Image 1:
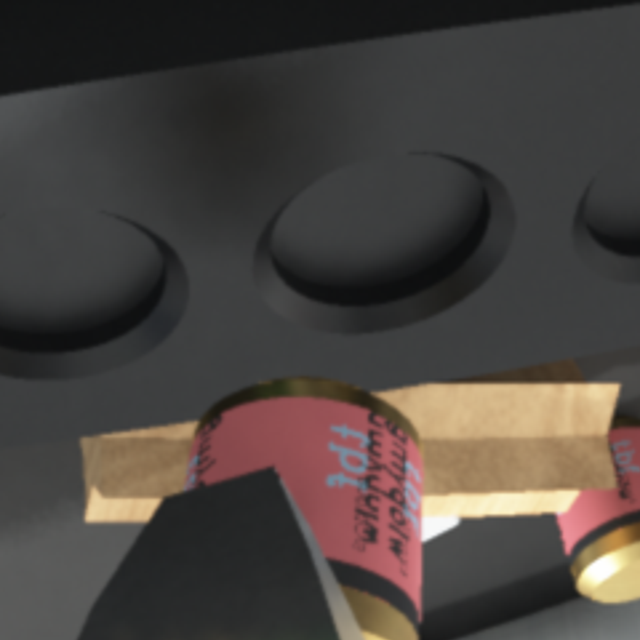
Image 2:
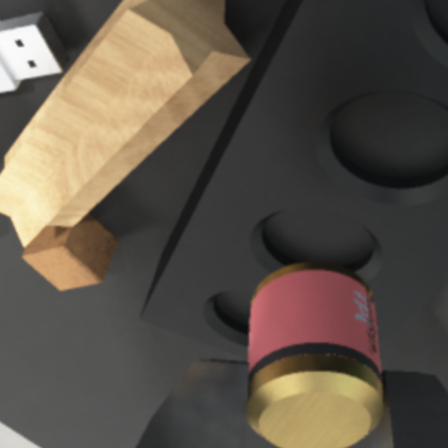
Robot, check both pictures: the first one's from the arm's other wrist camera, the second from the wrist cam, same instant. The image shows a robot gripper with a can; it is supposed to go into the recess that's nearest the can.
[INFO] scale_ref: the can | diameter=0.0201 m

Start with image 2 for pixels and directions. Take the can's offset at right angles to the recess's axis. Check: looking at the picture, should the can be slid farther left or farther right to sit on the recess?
Farther left
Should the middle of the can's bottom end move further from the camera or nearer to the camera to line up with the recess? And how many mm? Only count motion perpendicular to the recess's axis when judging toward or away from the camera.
Further, 10.9 mm
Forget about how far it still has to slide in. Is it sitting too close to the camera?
Yes
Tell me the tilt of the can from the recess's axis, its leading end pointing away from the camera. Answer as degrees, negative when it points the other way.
12
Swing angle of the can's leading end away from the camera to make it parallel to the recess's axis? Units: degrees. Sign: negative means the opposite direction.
-12
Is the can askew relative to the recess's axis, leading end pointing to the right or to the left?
Left
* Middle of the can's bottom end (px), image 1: [309, 434]
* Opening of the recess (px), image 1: [386, 250]
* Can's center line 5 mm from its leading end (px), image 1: [305, 480]
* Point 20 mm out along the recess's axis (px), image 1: [435, 424]
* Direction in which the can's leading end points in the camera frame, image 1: [0.17, -0.68, 0.71]
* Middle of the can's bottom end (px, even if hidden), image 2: [312, 297]
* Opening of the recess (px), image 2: [315, 252]
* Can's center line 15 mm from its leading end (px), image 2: [314, 367]
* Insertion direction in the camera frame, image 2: [0.23, -0.76, 0.61]
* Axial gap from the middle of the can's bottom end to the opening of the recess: 17.3 mm
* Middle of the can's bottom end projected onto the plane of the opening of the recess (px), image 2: [326, 217]
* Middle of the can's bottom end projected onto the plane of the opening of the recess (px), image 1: [278, 284]
